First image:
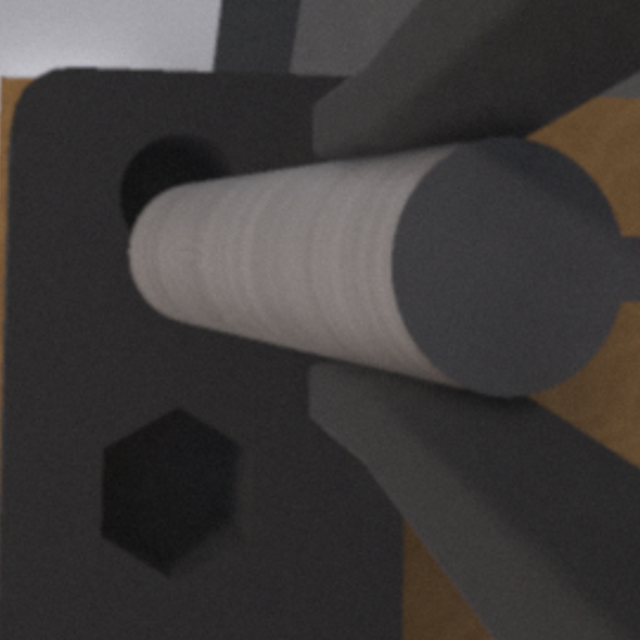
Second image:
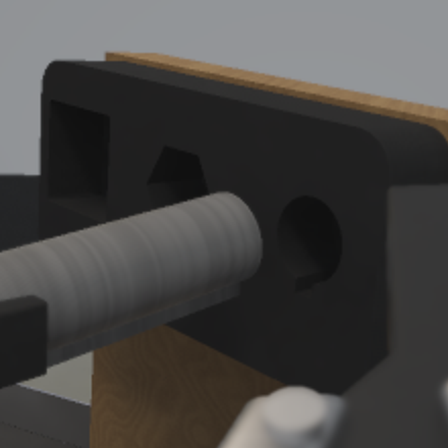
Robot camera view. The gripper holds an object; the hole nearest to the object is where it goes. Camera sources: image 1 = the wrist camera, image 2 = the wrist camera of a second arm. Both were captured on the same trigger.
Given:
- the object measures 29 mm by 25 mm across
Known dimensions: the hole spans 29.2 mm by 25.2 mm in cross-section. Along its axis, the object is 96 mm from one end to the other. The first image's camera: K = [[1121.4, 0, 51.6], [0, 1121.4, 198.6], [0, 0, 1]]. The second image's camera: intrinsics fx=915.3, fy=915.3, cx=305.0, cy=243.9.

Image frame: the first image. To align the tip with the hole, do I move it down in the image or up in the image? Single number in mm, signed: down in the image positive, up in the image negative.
-11.1
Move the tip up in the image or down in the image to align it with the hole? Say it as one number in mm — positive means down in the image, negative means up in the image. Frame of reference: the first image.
-11.1
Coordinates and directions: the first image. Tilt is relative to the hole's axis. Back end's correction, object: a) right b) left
b
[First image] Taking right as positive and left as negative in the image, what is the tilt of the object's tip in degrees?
-7°
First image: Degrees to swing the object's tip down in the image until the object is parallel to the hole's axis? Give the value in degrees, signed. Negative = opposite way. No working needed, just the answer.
+1
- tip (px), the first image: x=196, y=253
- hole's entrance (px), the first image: x=182, y=197
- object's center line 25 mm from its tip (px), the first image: x=246, y=255
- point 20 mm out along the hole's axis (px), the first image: x=202, y=191
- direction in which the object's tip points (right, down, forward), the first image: [-0.19, 0.03, 0.98]
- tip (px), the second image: x=230, y=236
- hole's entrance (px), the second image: x=308, y=240
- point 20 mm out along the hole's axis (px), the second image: x=257, y=249
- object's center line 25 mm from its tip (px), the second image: x=157, y=260
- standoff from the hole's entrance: 19.6 mm
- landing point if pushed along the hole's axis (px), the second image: x=281, y=228
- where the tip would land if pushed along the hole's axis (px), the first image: x=177, y=253
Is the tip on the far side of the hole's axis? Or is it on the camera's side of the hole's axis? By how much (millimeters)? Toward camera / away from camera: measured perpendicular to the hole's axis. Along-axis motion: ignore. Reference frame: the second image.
10.1 mm to the far side
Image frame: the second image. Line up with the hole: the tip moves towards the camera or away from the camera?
towards
